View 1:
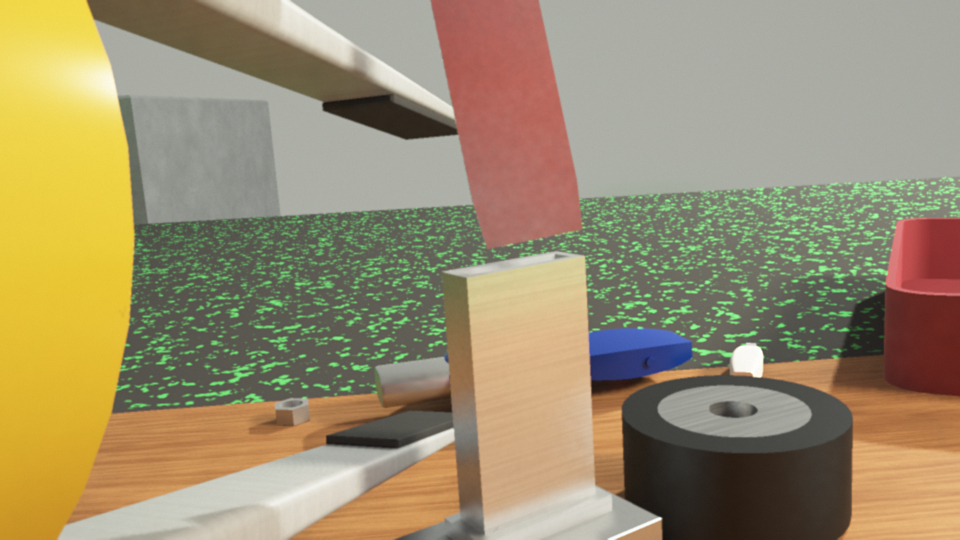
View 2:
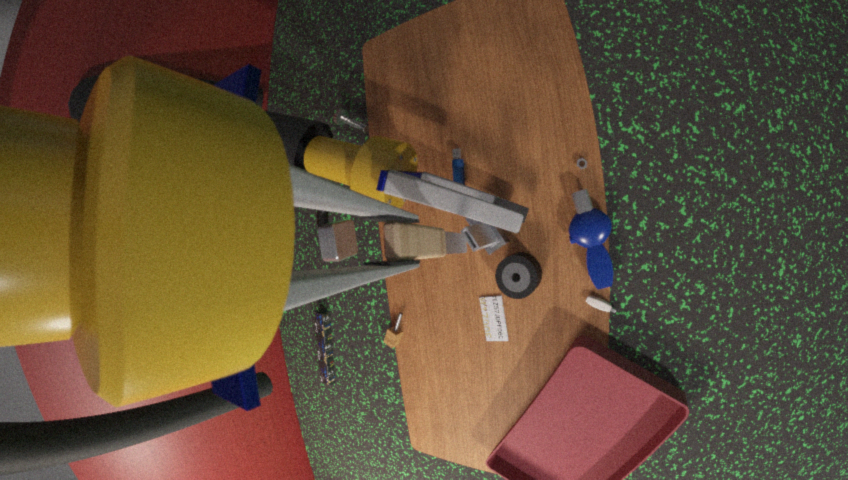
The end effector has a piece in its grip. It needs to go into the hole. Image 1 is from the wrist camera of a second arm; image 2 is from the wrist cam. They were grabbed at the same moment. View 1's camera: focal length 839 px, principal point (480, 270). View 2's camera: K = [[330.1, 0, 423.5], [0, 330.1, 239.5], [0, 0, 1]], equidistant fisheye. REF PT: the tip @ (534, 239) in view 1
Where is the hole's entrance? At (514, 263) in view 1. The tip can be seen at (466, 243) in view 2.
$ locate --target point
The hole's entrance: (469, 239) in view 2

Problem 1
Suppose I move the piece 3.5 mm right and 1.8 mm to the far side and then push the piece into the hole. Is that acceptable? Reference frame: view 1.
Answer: No. That move goes the wrong way. Swing the piece's back end 9 degrees right and 11 degrees to the near side, pivoting on its tip. Turn it 29 degrees counterclockwise, as seen from its back end. Move the piece 3.5 mm left and 1.8 mm to the far side. Then slide it straight in.
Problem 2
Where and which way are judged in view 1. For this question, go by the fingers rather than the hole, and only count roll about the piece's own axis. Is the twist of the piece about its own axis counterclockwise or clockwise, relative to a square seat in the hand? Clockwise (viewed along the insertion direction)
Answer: counterclockwise
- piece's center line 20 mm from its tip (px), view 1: (509, 118)
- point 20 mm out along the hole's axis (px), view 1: (507, 140)
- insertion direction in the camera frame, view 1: [0.07, 0.98, 0.18]
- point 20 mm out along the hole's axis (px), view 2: (459, 242)
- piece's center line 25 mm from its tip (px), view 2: (458, 243)
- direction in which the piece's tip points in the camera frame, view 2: [0.39, 0.02, 0.92]
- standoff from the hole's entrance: 4.1 mm
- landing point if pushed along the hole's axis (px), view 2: (468, 242)
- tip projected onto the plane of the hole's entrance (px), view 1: (536, 264)
